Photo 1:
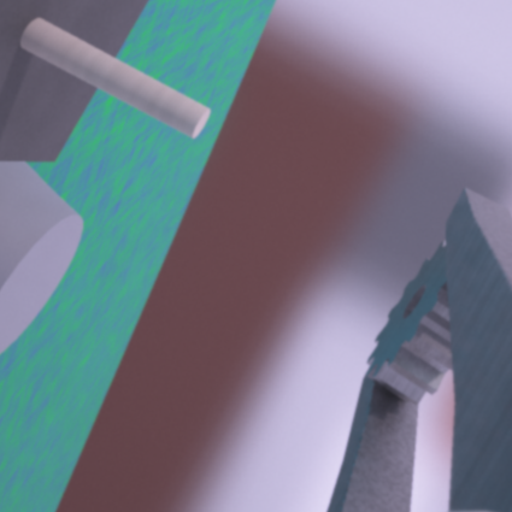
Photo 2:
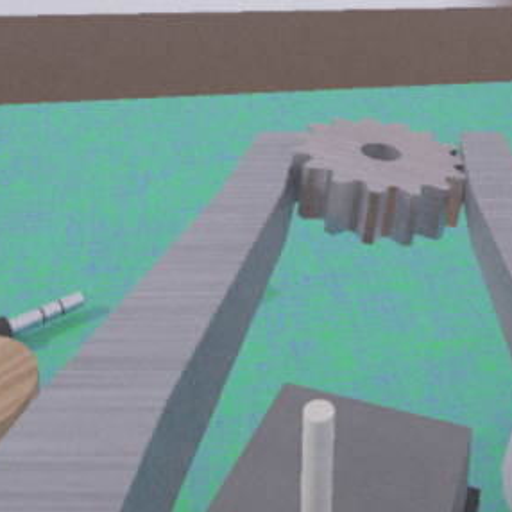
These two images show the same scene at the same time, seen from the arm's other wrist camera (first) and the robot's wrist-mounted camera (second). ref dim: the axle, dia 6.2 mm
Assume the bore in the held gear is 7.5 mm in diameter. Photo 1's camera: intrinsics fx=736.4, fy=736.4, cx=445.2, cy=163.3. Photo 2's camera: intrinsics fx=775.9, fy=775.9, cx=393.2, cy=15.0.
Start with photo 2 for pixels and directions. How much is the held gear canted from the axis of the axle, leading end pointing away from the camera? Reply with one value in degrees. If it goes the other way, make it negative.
0

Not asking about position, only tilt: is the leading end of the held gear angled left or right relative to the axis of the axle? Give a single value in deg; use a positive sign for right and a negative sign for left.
-6

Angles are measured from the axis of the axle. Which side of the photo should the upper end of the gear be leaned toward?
The left.

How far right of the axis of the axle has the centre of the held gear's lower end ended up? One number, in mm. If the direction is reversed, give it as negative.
9

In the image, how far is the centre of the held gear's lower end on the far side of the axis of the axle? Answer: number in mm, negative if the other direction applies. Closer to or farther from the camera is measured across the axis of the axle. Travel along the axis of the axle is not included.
-6

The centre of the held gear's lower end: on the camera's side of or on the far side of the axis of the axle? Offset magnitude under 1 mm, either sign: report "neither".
Camera's side
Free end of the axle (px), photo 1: (201, 123)
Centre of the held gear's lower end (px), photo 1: (414, 301)
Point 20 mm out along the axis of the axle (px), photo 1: (297, 175)
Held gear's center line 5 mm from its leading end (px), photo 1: (436, 316)
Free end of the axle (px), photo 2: (318, 410)
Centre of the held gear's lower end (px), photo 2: (373, 198)
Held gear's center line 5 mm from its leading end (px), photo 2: (377, 173)
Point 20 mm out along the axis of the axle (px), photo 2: (321, 324)
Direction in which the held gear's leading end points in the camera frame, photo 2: [-0.15, 0.96, 0.23]
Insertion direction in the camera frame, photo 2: [-0.05, 0.97, 0.23]
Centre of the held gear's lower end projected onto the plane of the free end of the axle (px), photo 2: (363, 435)
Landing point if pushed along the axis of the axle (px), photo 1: (168, 173)

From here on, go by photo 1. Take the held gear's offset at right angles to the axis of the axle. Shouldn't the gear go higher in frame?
Yes
